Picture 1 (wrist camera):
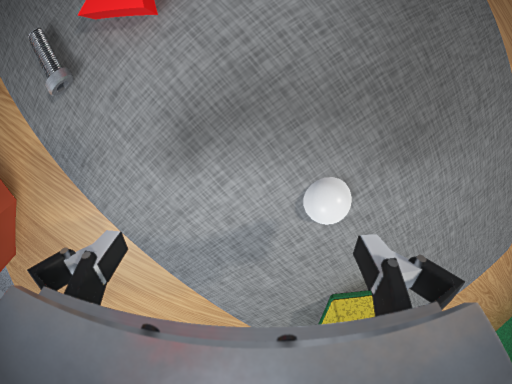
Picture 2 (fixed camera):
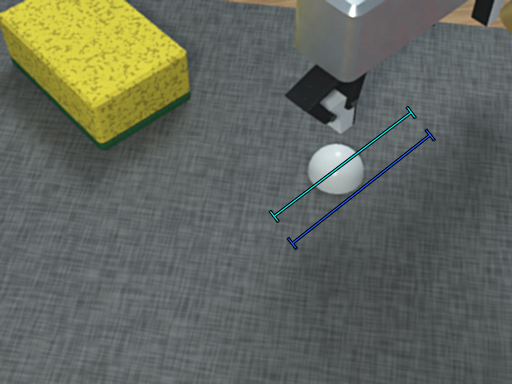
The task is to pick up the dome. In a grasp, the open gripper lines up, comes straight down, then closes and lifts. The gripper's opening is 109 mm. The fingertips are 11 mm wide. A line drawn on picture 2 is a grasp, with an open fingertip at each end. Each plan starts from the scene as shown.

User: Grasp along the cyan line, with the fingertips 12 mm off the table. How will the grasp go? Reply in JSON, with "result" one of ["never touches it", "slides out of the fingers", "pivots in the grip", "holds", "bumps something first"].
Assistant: {"result": "slides out of the fingers"}

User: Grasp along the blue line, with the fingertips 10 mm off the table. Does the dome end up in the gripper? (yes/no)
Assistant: no
